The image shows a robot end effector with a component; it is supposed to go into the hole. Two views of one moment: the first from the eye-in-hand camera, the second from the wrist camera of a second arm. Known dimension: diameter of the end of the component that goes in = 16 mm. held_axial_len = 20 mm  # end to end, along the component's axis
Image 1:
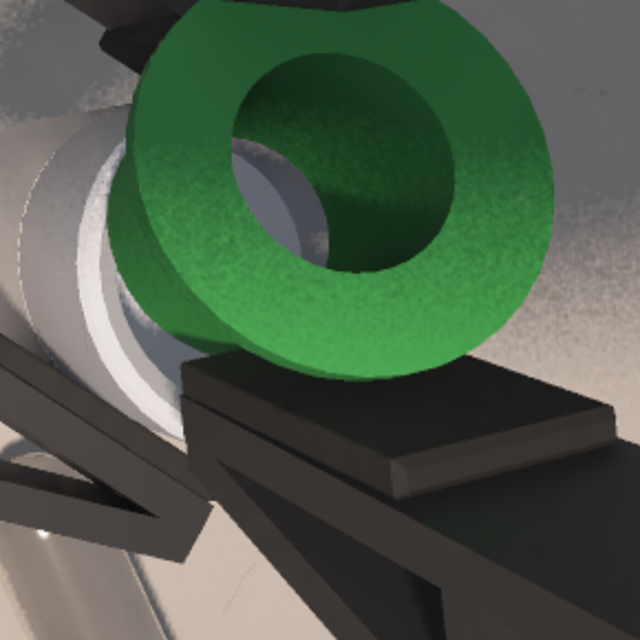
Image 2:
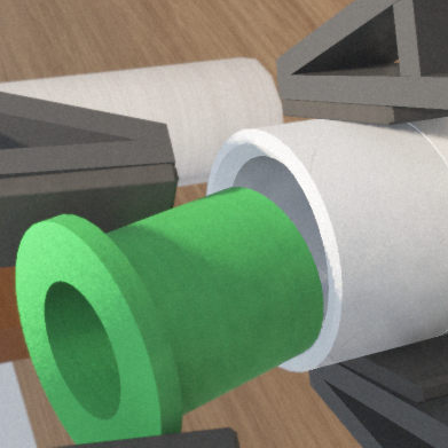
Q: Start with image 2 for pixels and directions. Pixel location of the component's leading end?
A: (258, 270)
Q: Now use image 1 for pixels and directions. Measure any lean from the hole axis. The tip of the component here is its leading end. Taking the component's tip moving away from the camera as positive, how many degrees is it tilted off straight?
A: 5°
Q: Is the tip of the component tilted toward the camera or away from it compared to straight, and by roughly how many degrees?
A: Away from the camera, 5°
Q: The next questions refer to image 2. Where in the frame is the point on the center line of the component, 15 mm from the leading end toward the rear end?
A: (127, 328)
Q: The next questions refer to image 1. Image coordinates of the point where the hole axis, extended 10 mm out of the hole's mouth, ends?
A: (324, 276)
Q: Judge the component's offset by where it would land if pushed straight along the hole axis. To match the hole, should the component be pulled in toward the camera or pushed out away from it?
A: Pushed out
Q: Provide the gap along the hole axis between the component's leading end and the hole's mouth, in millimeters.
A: 2.8 mm
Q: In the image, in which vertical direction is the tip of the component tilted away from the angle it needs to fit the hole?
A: Down
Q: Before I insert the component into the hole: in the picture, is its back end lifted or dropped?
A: Lifted
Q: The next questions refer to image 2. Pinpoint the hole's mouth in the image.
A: (263, 248)
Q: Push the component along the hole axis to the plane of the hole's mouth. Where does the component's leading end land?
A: (283, 264)
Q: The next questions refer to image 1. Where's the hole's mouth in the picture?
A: (257, 270)
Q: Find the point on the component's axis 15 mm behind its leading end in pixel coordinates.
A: (313, 179)
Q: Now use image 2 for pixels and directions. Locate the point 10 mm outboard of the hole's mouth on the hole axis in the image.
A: (171, 266)
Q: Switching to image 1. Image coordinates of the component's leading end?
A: (235, 228)
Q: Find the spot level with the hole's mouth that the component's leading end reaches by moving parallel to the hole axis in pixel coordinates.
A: (219, 228)
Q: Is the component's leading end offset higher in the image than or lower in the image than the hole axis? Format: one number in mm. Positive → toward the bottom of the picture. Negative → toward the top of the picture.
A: -2.5
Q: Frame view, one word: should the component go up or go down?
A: down
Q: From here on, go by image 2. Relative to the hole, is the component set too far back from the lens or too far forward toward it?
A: Too far forward toward the lens, 3.0 mm.
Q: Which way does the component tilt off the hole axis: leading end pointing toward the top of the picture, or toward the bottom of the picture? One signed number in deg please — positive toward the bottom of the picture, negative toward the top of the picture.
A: -9
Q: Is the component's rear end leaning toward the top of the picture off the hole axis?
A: No
